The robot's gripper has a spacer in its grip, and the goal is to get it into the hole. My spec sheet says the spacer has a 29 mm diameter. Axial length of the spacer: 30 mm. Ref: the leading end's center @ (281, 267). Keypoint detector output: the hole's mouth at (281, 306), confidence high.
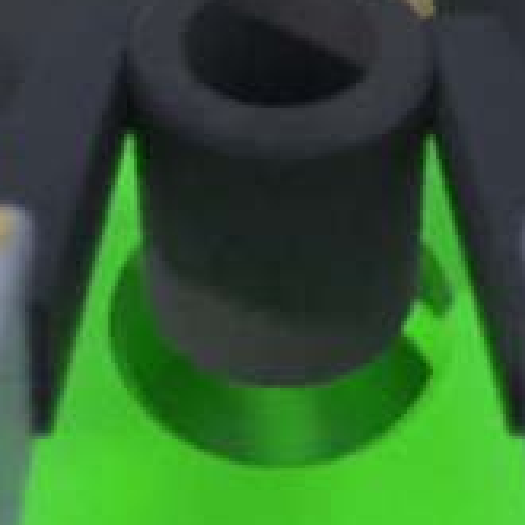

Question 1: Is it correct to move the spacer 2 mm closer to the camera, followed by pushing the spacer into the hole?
Yes. It's already straight, so go ahead.
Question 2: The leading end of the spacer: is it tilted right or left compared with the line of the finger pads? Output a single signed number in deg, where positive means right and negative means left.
0
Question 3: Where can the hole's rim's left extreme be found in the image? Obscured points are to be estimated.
(122, 306)
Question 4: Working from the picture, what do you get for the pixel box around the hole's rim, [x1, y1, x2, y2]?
[121, 188, 442, 453]
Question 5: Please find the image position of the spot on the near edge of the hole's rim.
(282, 454)
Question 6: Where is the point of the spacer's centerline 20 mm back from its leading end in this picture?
(280, 124)
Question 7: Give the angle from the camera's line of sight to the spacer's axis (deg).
41
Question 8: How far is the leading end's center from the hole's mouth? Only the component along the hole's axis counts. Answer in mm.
4 mm
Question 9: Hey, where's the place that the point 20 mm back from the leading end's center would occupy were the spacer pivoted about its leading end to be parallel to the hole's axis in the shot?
(281, 124)
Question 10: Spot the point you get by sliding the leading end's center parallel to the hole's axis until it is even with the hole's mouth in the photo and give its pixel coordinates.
(281, 292)
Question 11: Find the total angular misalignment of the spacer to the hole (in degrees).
0
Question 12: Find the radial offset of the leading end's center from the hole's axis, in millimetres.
2
